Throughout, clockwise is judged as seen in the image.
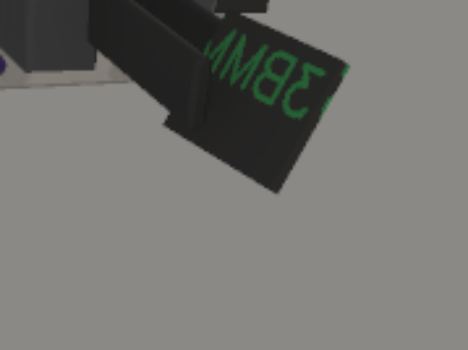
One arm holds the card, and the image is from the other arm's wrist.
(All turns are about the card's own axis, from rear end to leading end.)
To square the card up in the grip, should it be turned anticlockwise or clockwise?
anticlockwise

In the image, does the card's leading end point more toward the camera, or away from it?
toward

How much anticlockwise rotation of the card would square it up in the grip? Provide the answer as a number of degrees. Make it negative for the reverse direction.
30
